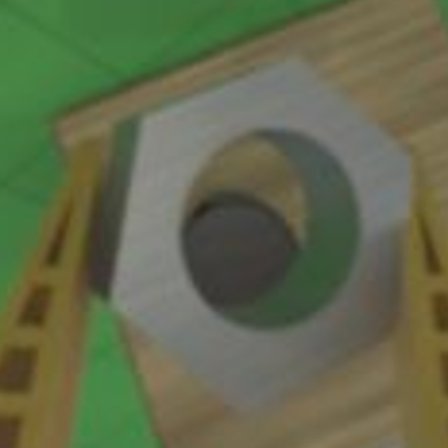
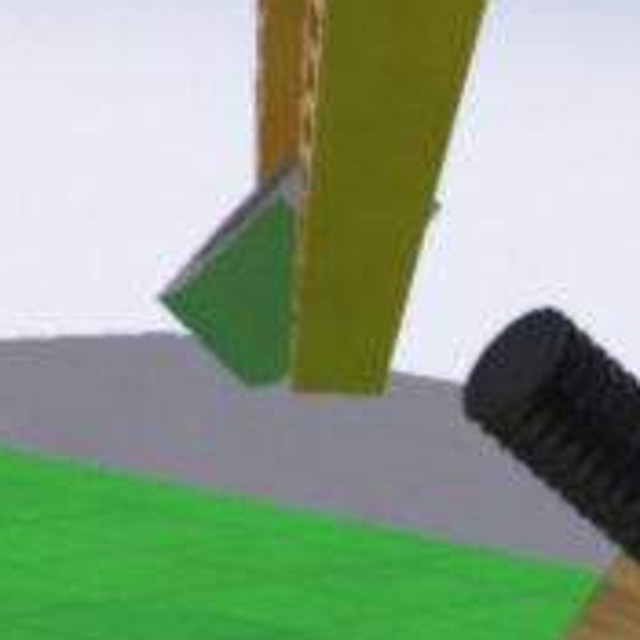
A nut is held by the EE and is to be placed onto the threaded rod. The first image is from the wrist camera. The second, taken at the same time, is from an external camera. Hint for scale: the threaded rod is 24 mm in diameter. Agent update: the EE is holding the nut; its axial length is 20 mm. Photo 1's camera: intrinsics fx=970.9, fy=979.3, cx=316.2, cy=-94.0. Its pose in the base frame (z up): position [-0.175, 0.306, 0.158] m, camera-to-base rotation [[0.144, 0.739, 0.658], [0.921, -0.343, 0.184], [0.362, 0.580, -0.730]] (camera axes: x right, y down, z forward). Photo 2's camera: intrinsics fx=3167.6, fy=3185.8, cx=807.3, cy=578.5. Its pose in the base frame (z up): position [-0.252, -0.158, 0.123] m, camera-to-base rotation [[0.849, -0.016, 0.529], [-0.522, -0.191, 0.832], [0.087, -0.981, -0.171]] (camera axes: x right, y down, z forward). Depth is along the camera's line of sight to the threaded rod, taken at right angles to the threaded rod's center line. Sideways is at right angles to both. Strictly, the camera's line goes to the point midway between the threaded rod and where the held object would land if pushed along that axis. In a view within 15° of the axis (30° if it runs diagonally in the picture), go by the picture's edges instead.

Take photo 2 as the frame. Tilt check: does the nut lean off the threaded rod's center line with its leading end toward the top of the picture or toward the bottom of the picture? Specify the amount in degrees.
Down, 4 degrees
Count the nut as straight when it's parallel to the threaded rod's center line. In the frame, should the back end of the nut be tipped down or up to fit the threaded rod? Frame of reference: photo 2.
down
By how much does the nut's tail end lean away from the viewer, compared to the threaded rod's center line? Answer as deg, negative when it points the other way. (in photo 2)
16
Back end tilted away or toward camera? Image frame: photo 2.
away
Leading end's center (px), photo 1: [228, 218]
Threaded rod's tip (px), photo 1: [236, 269]
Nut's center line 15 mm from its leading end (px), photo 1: [260, 224]
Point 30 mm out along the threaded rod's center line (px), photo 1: [240, 290]
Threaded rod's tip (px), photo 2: [510, 360]
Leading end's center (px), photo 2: [344, 299]
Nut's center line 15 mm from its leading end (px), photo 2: [276, 231]
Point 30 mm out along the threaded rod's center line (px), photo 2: [379, 245]
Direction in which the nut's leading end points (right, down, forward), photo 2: [0.68, 0.68, 0.28]
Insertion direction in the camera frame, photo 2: [0.64, 0.56, 0.53]
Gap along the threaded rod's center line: 28.5 mm
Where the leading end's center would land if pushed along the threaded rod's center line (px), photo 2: [470, 406]
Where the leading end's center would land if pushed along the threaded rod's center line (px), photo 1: [227, 210]
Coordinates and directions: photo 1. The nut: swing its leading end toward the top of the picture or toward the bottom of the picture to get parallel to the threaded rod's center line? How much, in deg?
Down, 1 degree
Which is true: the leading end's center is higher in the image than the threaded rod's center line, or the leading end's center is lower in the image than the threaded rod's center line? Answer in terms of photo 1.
Higher
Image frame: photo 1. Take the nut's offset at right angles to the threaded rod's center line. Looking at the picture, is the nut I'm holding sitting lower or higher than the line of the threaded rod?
higher
